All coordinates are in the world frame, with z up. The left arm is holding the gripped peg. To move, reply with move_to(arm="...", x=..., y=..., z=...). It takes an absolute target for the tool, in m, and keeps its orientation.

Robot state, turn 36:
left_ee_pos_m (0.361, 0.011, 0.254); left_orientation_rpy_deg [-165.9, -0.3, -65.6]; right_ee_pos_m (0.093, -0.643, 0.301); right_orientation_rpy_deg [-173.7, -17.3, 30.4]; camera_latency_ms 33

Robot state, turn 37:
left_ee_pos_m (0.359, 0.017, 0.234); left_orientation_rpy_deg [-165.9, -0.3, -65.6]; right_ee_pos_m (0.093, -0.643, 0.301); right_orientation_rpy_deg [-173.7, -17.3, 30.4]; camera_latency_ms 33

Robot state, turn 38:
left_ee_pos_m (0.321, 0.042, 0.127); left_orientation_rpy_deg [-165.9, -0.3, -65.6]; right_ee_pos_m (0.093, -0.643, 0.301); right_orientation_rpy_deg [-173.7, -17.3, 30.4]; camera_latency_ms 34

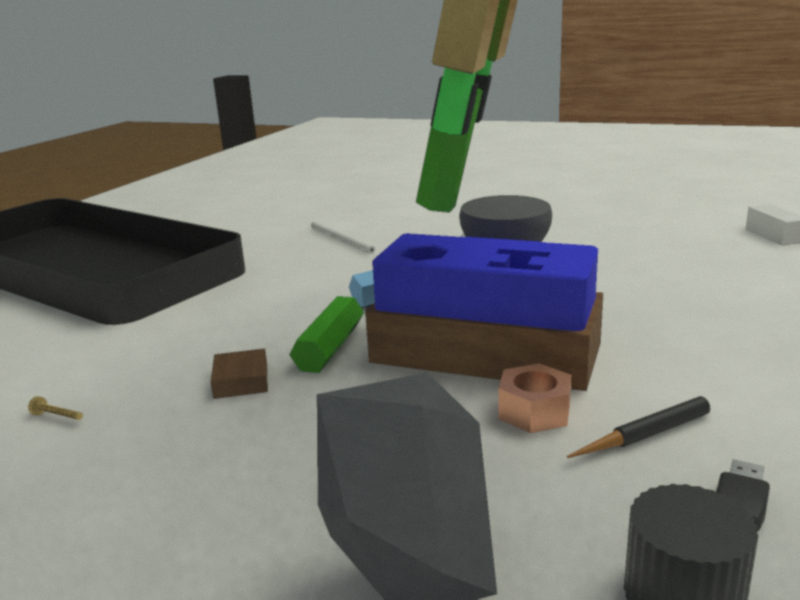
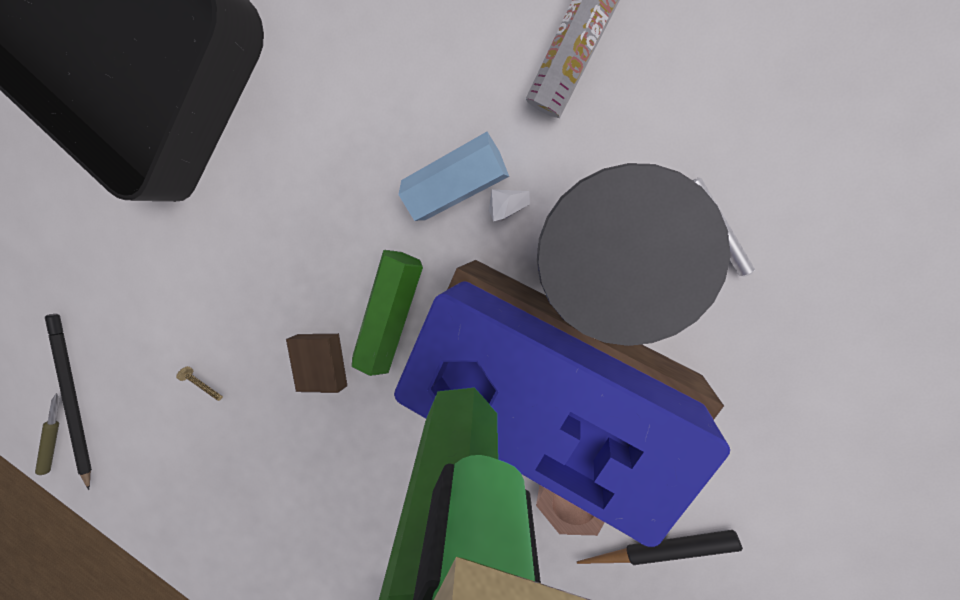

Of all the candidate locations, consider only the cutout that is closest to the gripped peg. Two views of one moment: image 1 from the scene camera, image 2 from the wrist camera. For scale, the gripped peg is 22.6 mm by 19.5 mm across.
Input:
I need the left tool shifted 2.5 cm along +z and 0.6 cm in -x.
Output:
move_to(arm="left", x=0.315, y=0.042, z=0.152)

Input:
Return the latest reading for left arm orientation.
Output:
[-165.9, -0.3, -65.6]
